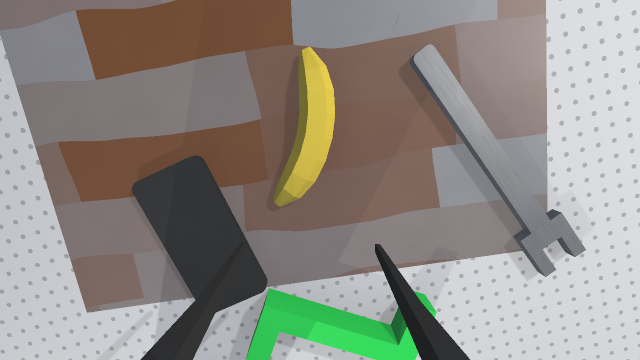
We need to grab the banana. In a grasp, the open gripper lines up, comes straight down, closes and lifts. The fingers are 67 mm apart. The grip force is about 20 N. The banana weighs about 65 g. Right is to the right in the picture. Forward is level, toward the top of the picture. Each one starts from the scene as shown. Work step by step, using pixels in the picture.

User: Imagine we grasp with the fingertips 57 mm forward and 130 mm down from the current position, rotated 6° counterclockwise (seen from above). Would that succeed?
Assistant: Open fingertips: (274, 131) and (349, 125)
Their height above the table: 8 mm
Way in: clear.
The fingers overlap it by 19 mm from their tips.
Width at the pads: 32 mm
Once gripped, the pads press on it about 5° from head-on.
Weight: about 65 g
Center of mass: (309, 133), 5 mm horizontally from the middle of where it's gripped
The pads can hold that.
Answer: Yes.

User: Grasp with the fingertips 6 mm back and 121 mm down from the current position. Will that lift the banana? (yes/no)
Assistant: Open fingertips: (275, 199) and (349, 201)
Their height above the table: 18 mm
Way in: clear.
The fingers overlap it by 2 mm from their tips.
They meet a corner or a slope.
That's too steep for friction to hold.
Answer: no
